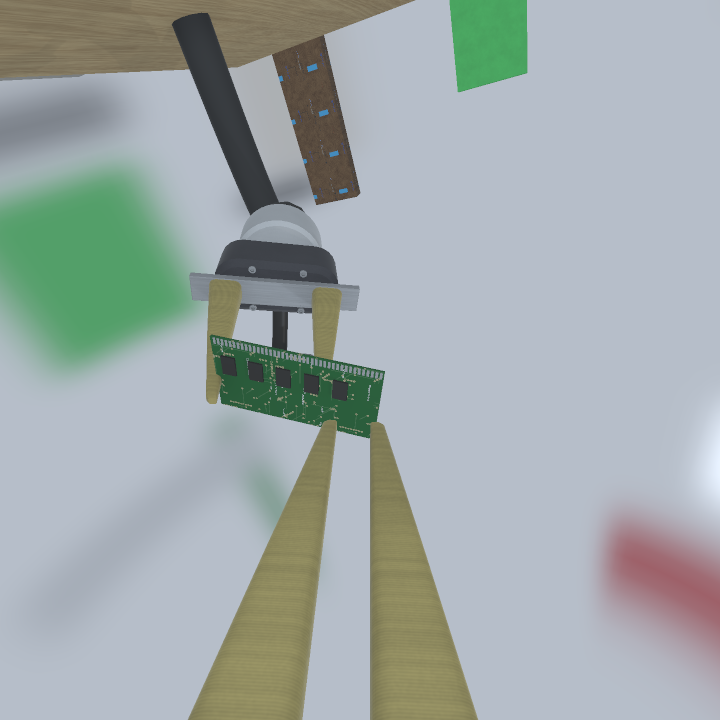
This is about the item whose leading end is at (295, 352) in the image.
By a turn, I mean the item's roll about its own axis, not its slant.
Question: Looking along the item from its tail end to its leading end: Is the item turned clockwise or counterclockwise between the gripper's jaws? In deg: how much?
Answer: counterclockwise, 19°
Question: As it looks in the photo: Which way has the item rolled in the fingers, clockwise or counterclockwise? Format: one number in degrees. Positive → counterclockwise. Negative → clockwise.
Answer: -19
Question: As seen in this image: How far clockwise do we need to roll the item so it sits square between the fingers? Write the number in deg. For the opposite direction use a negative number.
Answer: -19
